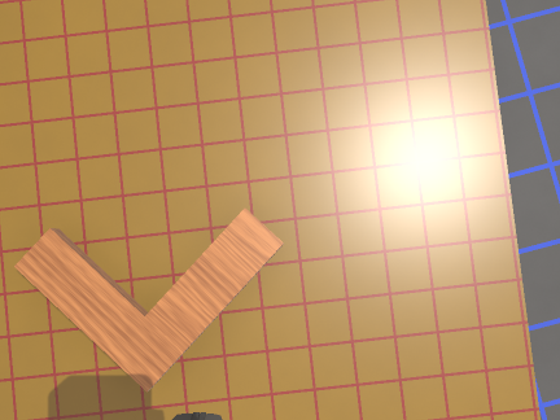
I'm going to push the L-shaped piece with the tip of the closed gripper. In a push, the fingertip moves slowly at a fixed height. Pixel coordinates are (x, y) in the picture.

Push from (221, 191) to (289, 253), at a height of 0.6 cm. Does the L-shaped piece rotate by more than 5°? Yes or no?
Yes
